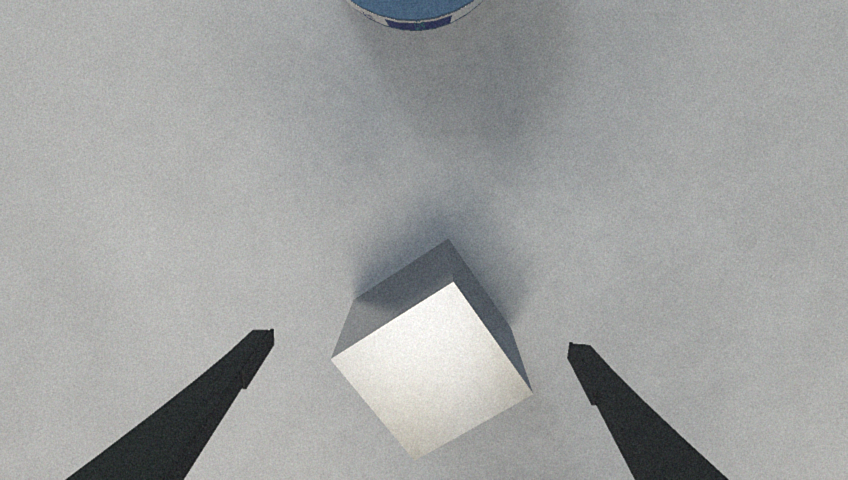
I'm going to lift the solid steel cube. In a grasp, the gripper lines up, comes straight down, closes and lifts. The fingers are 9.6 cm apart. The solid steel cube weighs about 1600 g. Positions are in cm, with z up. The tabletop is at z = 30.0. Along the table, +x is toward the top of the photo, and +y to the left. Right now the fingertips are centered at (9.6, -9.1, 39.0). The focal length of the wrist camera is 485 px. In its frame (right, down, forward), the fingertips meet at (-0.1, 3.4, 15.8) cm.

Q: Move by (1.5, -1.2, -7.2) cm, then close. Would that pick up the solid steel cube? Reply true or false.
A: false
